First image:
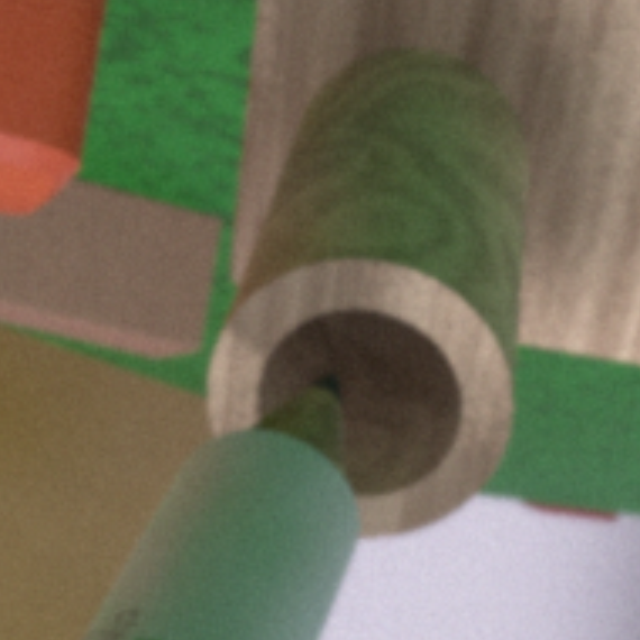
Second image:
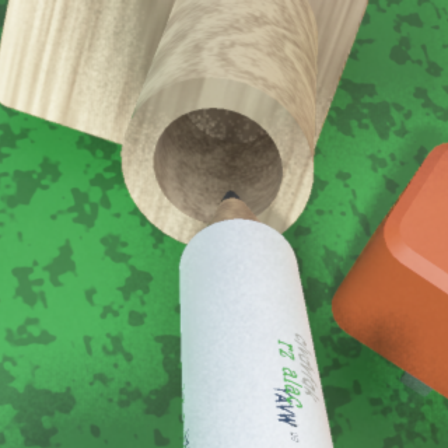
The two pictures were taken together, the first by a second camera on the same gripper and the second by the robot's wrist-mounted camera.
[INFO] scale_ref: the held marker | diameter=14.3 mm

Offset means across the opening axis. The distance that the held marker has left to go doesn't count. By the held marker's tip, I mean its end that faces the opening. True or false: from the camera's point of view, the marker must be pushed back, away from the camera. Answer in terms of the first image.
True
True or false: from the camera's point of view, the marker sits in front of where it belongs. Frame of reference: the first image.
True
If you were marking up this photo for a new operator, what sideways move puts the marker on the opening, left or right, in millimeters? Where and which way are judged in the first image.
Right, 2.8 mm
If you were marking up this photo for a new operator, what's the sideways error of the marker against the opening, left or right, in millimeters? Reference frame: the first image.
Left, 2.8 mm
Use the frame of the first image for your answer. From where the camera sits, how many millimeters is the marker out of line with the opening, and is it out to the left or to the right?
2.8 mm, to the left
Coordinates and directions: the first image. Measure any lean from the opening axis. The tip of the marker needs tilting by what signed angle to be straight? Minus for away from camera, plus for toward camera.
-3°
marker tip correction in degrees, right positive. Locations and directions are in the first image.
-6
